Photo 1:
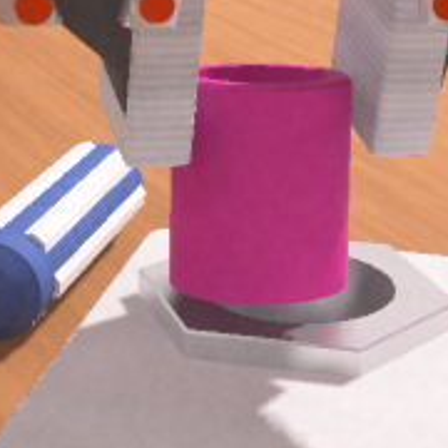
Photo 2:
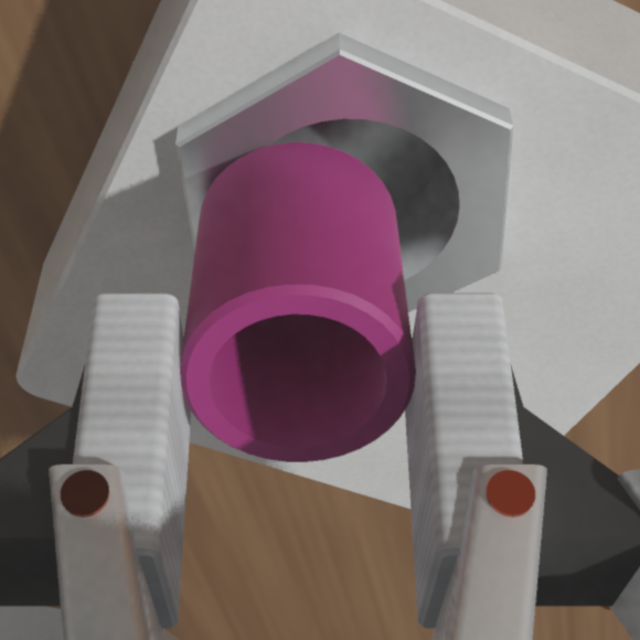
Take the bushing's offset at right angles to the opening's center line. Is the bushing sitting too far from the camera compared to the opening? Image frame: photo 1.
No
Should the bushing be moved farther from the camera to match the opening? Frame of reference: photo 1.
Yes
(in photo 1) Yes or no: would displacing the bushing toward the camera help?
No
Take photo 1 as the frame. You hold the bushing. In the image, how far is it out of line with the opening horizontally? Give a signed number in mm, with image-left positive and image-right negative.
+5.6 mm
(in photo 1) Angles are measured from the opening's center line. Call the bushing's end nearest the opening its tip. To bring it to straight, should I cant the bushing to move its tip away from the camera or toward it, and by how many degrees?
Tip away from the camera, 6°
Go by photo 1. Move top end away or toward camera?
toward
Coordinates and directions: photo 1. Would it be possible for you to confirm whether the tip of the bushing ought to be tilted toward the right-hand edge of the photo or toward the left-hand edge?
It ought to be tilted toward the left-hand edge.
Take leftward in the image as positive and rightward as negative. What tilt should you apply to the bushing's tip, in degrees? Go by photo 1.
2°
